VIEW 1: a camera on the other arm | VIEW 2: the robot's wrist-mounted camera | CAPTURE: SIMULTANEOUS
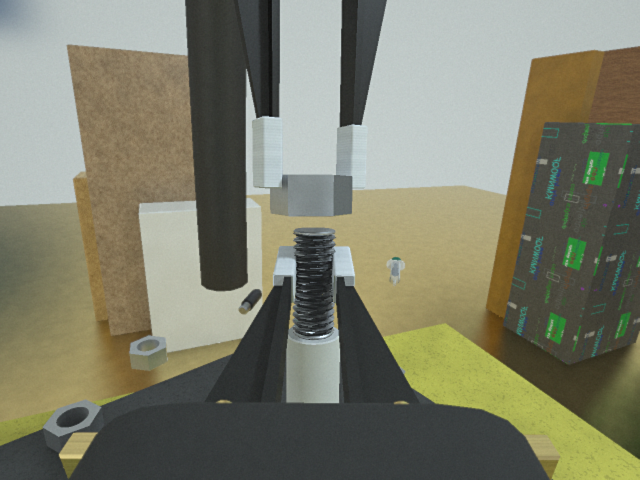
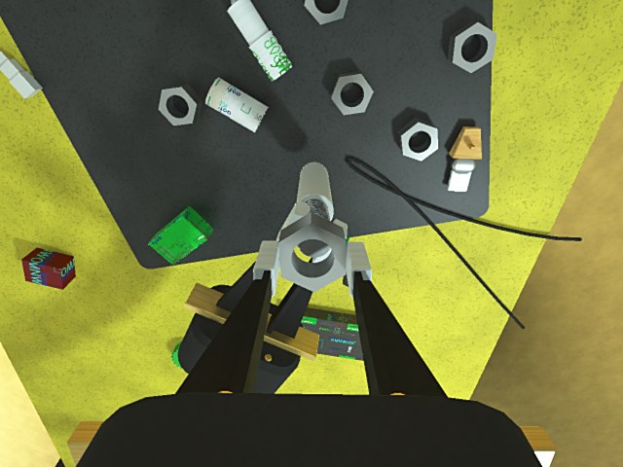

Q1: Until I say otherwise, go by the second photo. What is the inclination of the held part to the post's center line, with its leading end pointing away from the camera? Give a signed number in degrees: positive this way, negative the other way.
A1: 1
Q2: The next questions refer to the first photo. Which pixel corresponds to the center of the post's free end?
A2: [314, 229]
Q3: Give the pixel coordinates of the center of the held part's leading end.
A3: [311, 213]
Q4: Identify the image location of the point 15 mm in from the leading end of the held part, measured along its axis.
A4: [311, 180]
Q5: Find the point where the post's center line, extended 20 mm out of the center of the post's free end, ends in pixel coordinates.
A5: [315, 185]
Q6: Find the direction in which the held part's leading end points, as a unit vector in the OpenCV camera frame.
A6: [-0.01, 0.99, 0.13]
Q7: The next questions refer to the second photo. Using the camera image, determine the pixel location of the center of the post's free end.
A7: [314, 242]
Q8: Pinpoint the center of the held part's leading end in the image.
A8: [312, 245]
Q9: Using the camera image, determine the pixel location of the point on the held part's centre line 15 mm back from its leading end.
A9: [312, 257]
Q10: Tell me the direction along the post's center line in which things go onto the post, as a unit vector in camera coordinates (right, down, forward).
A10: [0.00, -0.39, 0.92]
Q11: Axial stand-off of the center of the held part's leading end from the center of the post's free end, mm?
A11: 7.0 mm
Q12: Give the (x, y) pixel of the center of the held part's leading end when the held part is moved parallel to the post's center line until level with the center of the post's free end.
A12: [312, 239]
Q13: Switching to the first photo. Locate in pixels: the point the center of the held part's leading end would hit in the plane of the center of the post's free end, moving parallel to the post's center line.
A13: [311, 229]
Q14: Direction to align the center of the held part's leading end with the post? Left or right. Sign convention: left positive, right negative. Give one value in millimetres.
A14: -1.6
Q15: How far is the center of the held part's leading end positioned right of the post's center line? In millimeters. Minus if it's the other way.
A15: -1.6
